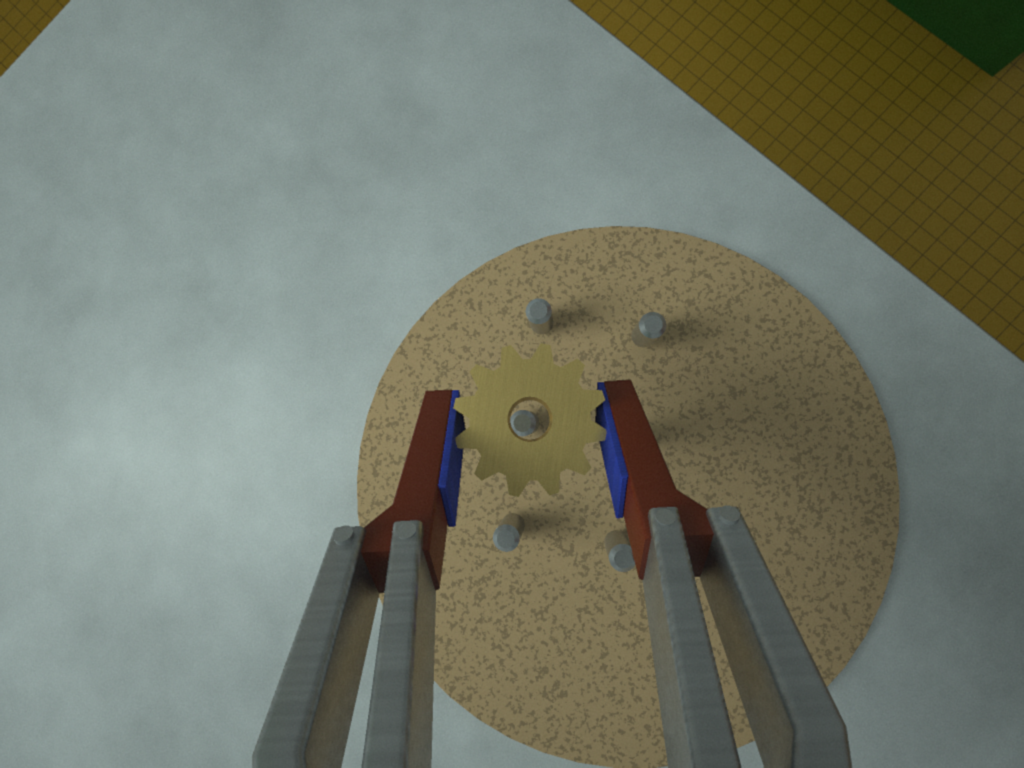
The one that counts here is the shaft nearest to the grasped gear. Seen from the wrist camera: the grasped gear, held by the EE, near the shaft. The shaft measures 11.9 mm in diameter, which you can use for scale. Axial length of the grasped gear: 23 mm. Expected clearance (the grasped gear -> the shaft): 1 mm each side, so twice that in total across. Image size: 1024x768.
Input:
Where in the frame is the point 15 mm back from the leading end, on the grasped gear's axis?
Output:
[529, 419]

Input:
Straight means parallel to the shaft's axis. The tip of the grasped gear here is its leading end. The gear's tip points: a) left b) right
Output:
a

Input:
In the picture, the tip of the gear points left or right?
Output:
left

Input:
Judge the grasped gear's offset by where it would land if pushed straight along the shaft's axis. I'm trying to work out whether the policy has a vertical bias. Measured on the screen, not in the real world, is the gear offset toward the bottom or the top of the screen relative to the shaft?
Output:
Top

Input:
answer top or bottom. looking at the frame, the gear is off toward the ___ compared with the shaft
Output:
top

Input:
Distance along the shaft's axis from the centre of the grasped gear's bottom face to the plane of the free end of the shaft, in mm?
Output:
Can't tell exactly when looking along the axis: probably 36 to 58 mm. A look from the side would settle it.

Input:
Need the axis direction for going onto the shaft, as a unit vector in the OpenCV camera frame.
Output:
[0.09, 0.07, 0.99]

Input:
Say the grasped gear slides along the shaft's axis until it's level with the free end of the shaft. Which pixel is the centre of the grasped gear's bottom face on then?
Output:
[537, 419]

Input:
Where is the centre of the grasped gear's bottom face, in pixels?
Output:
[529, 419]

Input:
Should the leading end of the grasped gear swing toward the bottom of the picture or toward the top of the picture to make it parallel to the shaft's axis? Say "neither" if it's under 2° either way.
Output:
neither

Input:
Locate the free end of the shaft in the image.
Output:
[522, 423]

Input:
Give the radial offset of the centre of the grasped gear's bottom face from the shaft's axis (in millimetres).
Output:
7 mm
